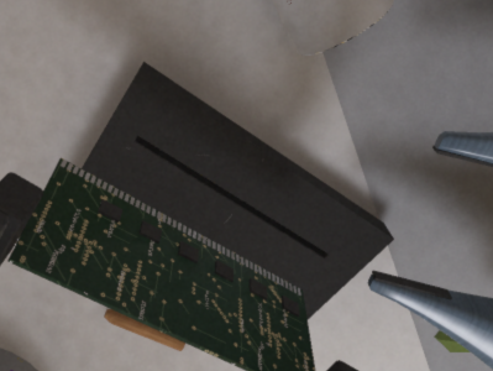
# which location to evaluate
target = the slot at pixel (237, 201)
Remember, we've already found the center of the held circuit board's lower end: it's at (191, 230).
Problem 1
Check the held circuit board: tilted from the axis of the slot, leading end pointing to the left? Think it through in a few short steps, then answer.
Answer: Leading end at (191, 230)
30 mm back along its center line: (185, 295)
If it were straight, that would be at (189, 285)
The difference has a component of 5.0 px to the left
At about 3.44 px/mm, that's 5.0 / 3.44 = 1.5 mm
Its tail end leans asin(1.5 / 30) = 3° that way, so its leading end points to the right
Final answer: no
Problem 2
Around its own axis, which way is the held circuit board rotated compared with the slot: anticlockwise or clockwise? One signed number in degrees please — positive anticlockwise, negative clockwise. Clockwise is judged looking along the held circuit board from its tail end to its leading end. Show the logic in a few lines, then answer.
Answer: Across its leading end, its midline runs from (67, 162) to (295, 287)
Matched to the slot, that would run from (67, 162) to (295, 287)
So it's rolled about 0°
Final answer: 0
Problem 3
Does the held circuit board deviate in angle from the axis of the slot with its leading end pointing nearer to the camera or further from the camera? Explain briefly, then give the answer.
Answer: Leading end at (191, 230)
30 mm back along its center line: (185, 295)
If it were straight, that would be at (189, 285)
The difference has a component of 11.1 px further from the camera
At about 2.72 px/mm, that's 11.1 / 2.72 = 4.1 mm
Its tail end leans asin(4.1 / 30) = 8° that way, so its leading end points nearer to the camera
Final answer: nearer
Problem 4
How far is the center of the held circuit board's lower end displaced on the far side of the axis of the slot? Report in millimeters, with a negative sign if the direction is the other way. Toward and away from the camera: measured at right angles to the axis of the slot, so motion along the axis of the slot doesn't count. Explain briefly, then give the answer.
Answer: Leading end at (191, 230), slot at (237, 201)
Gap along the axis ≈ 39.5 mm
Pushed straight in, it lands at (193, 180)
Its miss has a component of 23.3 px nearer to the camera
Scale that way ≈ 2.17 px/mm
Offset = 23.3 / 2.17 = 10.7 mm
Final answer: -10.7
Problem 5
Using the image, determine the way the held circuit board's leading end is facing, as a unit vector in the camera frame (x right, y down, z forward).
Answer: [0.07, -0.65, 0.76]
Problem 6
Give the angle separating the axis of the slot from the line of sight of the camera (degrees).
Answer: 28
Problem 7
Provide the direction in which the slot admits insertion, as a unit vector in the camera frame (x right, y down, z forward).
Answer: [0.03, -0.54, 0.84]
